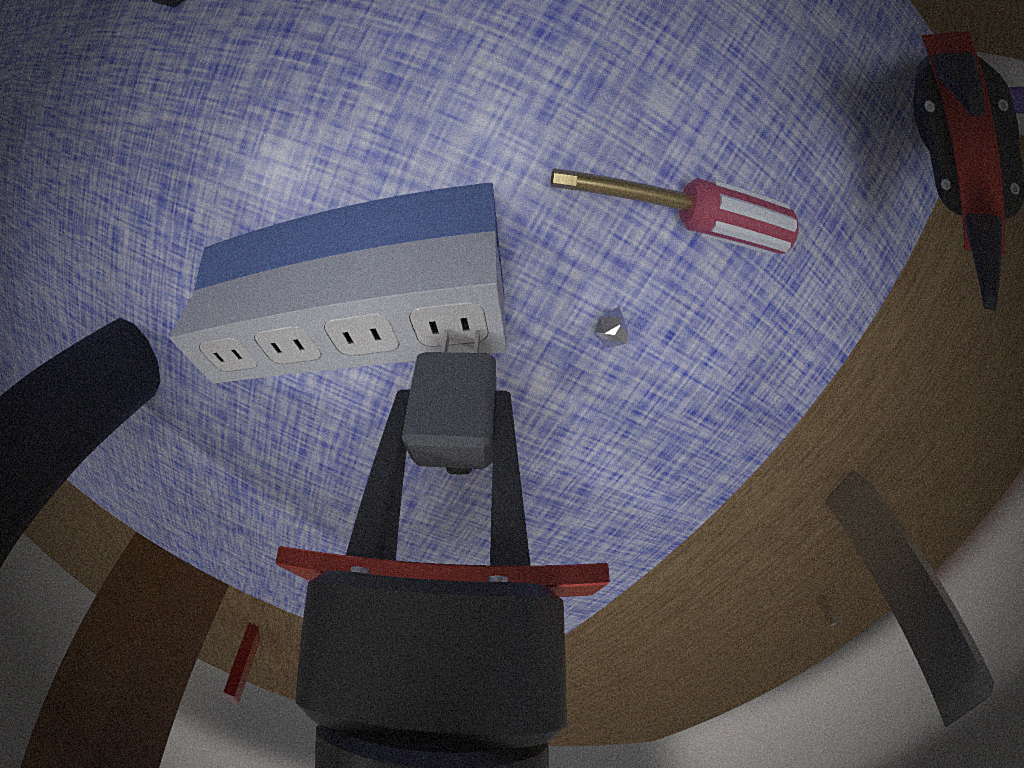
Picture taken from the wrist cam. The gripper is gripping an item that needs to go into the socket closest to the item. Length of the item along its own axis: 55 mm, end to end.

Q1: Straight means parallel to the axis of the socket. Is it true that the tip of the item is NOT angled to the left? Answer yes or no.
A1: yes
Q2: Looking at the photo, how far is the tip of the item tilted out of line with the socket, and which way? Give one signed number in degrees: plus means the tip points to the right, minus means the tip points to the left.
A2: 3.8°
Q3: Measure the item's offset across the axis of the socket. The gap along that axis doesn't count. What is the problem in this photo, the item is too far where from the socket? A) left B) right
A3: B
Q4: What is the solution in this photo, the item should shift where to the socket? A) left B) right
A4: A
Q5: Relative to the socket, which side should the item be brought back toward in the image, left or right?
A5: Left
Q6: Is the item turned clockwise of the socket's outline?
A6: Yes.
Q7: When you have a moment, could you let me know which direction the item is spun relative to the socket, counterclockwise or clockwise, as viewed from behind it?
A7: Clockwise
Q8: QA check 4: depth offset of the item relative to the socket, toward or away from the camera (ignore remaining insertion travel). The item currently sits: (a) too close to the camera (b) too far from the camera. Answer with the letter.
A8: b
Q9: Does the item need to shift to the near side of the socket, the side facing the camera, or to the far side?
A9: near
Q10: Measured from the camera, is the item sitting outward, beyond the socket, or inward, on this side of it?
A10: Outward
